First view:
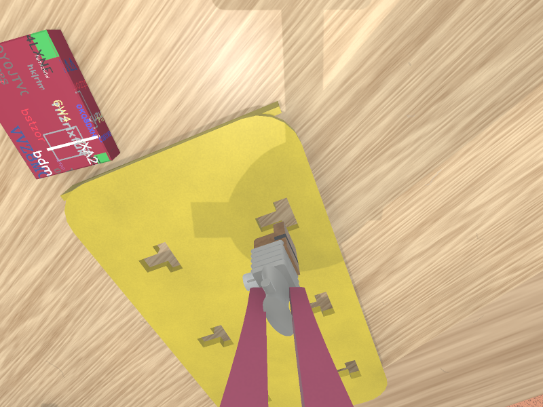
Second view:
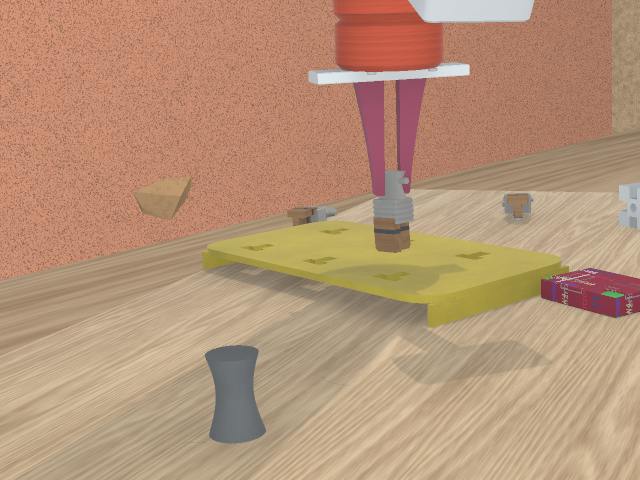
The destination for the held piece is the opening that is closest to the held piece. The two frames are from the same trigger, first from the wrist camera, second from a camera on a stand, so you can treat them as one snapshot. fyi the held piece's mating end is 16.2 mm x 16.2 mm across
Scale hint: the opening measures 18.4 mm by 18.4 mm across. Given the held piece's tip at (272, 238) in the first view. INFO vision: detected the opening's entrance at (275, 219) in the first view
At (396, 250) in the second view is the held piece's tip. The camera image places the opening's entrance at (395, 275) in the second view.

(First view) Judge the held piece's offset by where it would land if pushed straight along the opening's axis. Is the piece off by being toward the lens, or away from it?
Away from the lens, 1.4 mm.

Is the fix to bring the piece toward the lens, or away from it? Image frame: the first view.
Toward the lens, 1.4 mm.

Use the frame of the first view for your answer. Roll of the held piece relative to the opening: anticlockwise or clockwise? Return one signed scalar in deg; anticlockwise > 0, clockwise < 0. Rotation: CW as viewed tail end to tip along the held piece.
-0.2

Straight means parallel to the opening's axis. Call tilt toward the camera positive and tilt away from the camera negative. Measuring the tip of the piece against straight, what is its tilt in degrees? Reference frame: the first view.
+3.8°
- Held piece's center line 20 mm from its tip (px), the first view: (275, 268)
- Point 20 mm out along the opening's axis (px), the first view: (277, 242)
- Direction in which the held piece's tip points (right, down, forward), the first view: [-0.05, -0.53, 0.85]
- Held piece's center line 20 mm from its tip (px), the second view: (393, 214)
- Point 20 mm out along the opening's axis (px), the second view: (393, 240)
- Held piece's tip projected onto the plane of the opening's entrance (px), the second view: (397, 274)
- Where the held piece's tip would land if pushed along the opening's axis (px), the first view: (271, 222)
